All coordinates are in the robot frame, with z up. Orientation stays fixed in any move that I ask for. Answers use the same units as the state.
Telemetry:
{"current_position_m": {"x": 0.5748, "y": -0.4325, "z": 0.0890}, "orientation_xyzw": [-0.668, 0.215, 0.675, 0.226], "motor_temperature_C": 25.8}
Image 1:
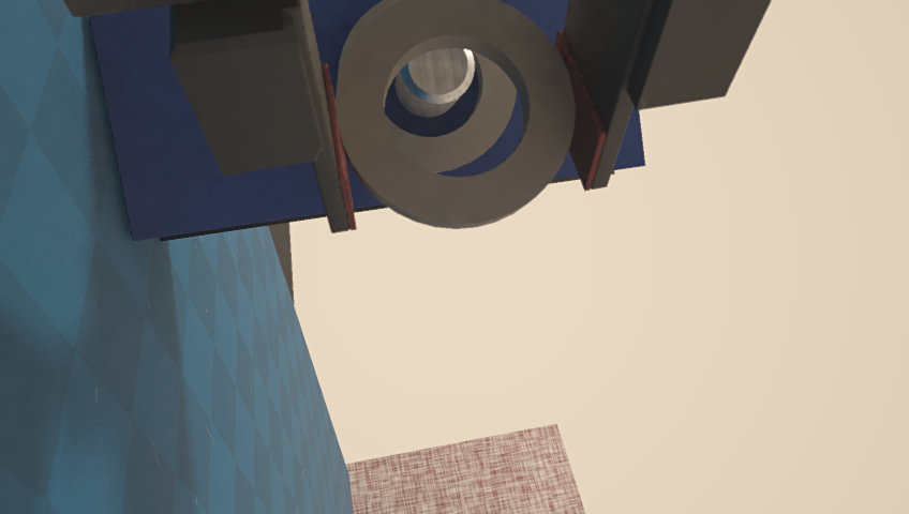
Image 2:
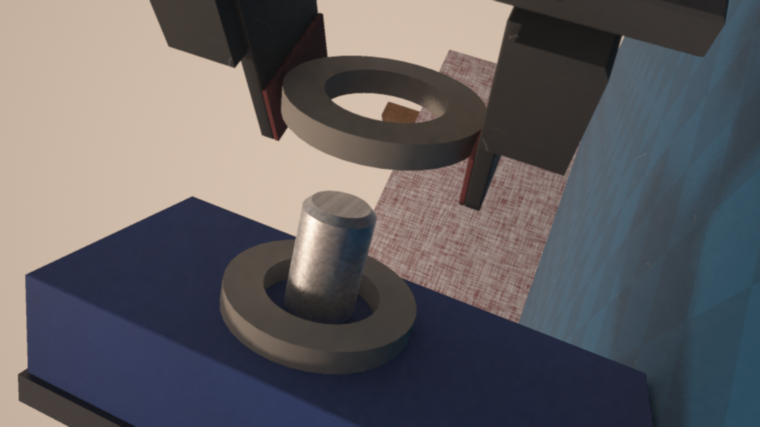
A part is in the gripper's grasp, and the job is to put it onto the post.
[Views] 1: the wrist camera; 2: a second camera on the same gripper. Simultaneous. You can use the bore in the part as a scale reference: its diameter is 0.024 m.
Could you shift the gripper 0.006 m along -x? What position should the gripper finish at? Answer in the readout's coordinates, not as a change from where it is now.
{"x": 0.5688, "y": -0.4325, "z": 0.0890}
